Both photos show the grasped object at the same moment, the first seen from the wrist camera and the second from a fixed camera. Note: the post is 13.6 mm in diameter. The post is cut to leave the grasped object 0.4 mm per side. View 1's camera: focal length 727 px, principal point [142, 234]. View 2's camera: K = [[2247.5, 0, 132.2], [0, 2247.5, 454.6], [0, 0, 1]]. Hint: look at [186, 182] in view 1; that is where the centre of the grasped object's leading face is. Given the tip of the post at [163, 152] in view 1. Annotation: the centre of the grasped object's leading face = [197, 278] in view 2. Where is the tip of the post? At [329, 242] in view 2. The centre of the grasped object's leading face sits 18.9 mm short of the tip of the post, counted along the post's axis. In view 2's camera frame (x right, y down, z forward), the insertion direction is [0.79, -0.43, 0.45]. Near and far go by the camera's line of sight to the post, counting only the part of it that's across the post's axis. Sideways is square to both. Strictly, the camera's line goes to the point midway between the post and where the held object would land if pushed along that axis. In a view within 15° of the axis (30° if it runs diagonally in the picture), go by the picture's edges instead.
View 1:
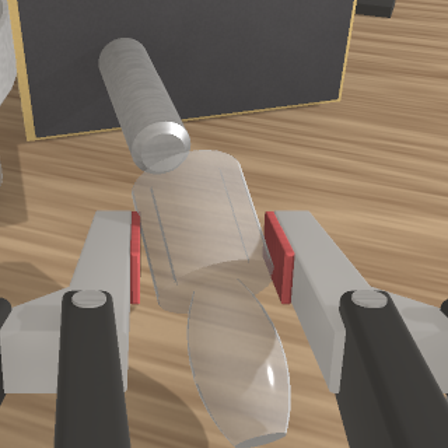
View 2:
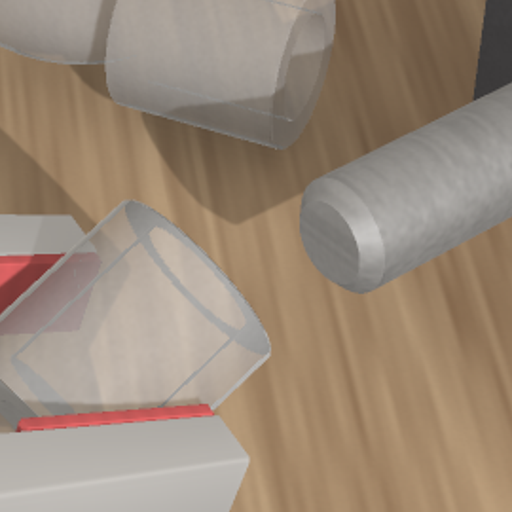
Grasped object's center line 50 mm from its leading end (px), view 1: [258, 433]
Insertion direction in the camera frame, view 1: [-0.21, -0.61, 0.77]
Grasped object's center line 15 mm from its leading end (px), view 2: [92, 376]
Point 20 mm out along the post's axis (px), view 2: [186, 315]
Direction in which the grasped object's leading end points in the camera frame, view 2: [0.72, -0.68, 0.14]
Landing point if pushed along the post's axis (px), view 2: [333, 209]
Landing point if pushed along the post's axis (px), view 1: [164, 134]
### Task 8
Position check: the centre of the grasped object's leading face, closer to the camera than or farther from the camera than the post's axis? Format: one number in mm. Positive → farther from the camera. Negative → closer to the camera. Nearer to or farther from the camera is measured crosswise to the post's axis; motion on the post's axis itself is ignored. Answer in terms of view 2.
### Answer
-3.7
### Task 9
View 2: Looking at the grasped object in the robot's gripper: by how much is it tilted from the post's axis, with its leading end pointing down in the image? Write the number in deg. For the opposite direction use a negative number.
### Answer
-16
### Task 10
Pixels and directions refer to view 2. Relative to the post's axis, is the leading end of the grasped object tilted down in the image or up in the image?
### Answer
Up
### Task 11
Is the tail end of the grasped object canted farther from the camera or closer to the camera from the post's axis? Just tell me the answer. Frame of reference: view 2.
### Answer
Farther
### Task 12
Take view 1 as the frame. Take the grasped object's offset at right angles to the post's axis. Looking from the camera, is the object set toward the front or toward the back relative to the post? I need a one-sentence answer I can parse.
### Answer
It is set toward the front.
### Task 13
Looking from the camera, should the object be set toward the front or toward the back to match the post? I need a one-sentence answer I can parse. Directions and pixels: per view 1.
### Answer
It should be set toward the back.
